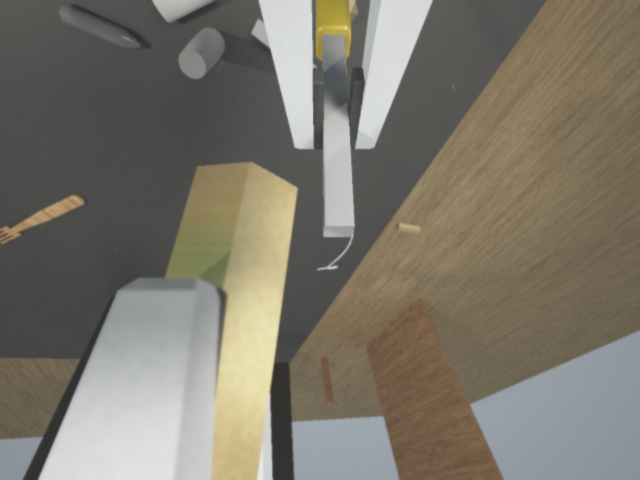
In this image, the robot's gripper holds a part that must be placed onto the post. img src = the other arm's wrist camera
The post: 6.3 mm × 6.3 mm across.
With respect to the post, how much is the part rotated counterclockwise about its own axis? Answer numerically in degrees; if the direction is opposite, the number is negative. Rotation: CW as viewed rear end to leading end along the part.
15

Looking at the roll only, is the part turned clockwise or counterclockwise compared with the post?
counterclockwise

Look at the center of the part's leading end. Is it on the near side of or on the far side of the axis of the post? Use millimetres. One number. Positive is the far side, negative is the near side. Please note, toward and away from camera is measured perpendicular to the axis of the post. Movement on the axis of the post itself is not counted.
-18

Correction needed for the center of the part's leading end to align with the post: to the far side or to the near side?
far side

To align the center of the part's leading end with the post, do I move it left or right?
right

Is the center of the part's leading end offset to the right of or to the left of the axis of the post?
left
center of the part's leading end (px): [249, 188]
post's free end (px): [338, 231]
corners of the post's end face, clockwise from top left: [323, 226], [354, 226], [351, 236], [323, 236]
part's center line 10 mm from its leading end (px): [235, 253]
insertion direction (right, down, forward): [0.00, -0.93, 0.36]
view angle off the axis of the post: 69 degrees
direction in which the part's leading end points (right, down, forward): [0.09, -0.94, 0.34]

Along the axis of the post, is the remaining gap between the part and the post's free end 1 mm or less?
yes
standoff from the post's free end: 1 mm
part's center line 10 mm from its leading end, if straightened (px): [242, 253]
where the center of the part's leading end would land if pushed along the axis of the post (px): [249, 183]
